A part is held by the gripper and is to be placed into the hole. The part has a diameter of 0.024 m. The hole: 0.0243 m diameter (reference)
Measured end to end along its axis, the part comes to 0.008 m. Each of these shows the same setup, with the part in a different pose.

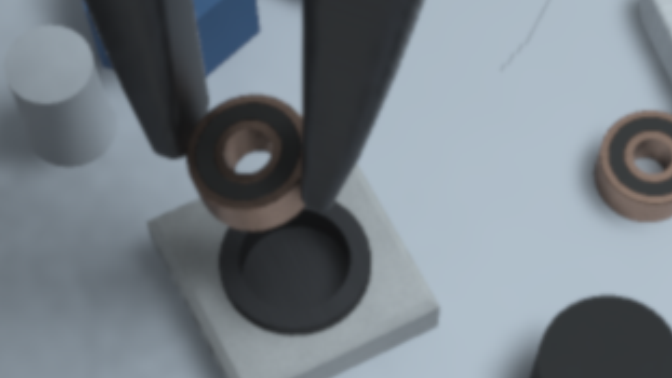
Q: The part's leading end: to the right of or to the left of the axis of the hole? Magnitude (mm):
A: left, 5.4 mm
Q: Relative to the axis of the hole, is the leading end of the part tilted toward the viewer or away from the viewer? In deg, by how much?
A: away, 1°
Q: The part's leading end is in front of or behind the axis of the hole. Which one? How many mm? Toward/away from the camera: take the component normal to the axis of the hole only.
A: behind, 3.4 mm
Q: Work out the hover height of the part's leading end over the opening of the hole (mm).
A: 29.0 mm

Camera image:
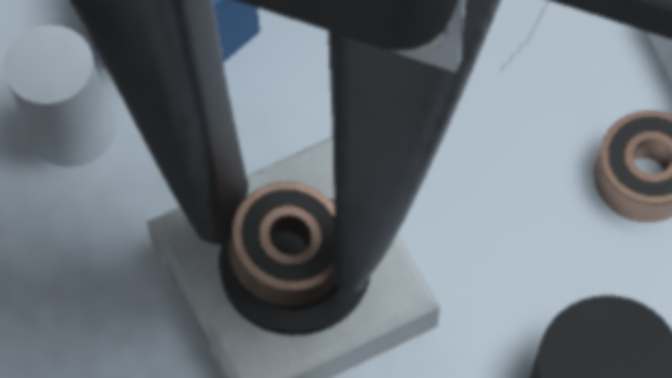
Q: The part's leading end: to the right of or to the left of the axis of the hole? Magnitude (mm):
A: left, 1.8 mm
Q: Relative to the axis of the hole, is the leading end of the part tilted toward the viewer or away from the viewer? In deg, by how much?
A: away, 5°
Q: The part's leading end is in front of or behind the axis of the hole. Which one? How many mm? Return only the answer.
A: in front, 0.5 mm
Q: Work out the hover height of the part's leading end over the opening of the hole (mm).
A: 4.3 mm

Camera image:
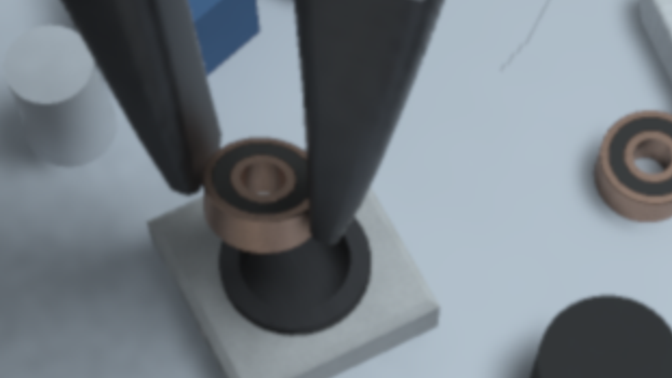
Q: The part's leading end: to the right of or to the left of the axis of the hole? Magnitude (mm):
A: left, 5.4 mm
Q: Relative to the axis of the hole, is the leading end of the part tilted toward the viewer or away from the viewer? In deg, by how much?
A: toward, 15°
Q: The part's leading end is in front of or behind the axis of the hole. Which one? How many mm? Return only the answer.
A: behind, 3.2 mm
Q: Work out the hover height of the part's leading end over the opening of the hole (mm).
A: 16.1 mm

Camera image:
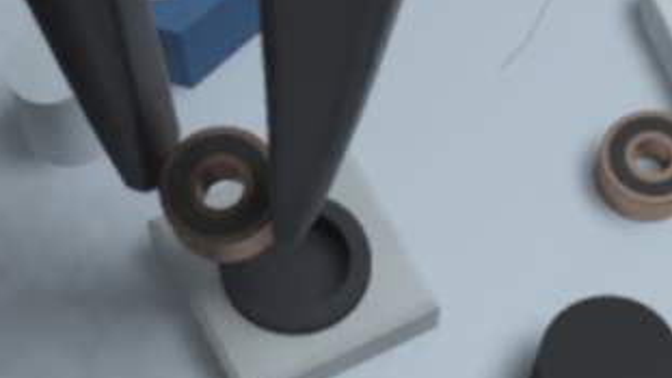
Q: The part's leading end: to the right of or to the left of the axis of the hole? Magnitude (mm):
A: left, 12.0 mm
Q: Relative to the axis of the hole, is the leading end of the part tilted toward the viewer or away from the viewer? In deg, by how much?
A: away, 6°
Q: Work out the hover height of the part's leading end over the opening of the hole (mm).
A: 25.3 mm
